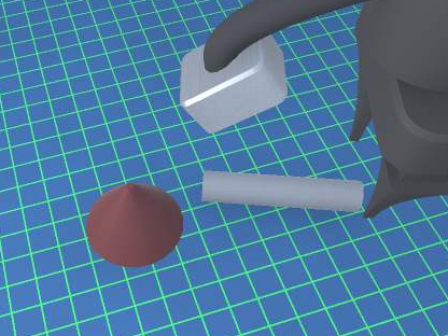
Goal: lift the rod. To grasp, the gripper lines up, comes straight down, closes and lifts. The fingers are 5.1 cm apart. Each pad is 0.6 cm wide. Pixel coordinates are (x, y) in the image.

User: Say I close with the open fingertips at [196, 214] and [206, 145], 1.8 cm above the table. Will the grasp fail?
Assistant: Yes
